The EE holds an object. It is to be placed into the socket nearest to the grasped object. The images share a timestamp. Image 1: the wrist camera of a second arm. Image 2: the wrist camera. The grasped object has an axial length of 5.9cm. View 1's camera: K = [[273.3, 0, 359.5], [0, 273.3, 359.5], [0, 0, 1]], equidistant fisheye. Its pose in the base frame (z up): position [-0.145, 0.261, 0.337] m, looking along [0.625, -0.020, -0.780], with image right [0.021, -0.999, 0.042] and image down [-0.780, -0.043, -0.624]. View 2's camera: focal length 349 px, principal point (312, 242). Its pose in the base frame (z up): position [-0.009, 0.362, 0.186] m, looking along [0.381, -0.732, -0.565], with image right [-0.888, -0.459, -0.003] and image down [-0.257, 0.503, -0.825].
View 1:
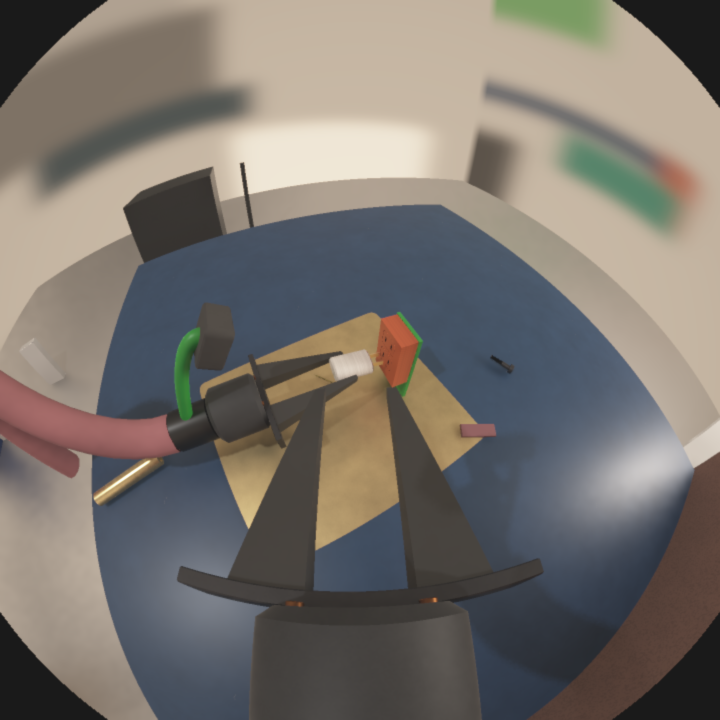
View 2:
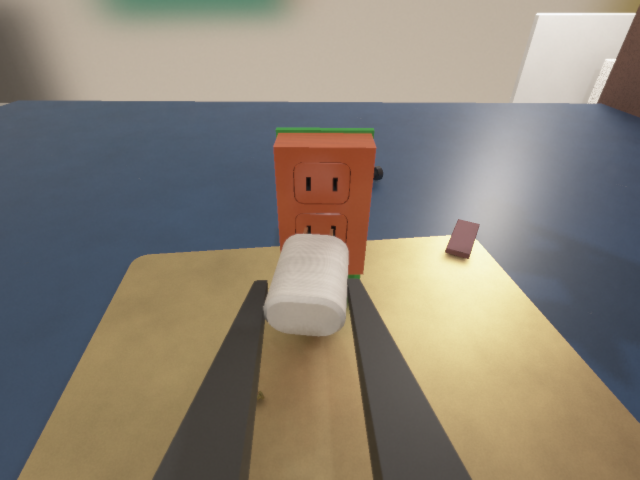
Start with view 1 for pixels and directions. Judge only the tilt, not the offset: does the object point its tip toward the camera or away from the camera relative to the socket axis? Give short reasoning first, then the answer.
If it were straight, the object would be seen about 69° from end-on
It's seen about 71° from end-on
Its tail end leans 71 - 69 = 2° away from the camera, so its tip points toward the camera
=> toward
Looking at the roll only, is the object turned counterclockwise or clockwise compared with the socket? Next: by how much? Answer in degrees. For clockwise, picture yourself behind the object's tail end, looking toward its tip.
0 deg
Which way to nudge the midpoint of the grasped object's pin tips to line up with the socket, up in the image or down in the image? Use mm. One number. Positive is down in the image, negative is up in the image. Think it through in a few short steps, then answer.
Tip at (381, 357), socket at (385, 358)
Gap along the axis ≈ 5.7 mm
Pushed straight in, it lands at (385, 356)
Its miss has a component of 1.9 px up in the image
Scale that way ≈ 0.85 px/mm
Offset = 1.9 / 0.85 = 2.2 mm
=> 2.2
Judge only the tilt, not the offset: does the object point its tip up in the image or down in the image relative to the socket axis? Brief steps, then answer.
Tip at (381, 357)
50 mm back along its center line: (340, 368)
If it were straight, that would be at (341, 371)
The difference has a component of 3.1 px up in the image
At about 0.89 px/mm, that's 3.1 / 0.89 = 3.5 mm
Its tail end leans asin(3.5 / 50) = 4° that way, so its tip points down in the image
=> down
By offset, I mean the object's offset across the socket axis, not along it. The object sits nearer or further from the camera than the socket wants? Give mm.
Nearer, 1.5 mm.
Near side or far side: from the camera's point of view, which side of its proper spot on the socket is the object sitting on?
Near side
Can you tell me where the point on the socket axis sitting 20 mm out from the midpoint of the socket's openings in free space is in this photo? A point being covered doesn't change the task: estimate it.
(370, 363)
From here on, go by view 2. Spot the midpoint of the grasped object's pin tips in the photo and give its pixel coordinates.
(318, 233)
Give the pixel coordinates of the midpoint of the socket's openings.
(321, 231)
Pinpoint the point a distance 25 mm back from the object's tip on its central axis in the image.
(313, 263)
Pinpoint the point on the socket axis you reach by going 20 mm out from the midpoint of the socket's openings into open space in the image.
(320, 254)
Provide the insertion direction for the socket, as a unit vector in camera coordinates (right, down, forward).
[0.03, -0.56, 0.82]
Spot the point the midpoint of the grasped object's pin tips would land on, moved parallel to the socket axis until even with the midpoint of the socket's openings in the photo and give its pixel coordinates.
(319, 227)
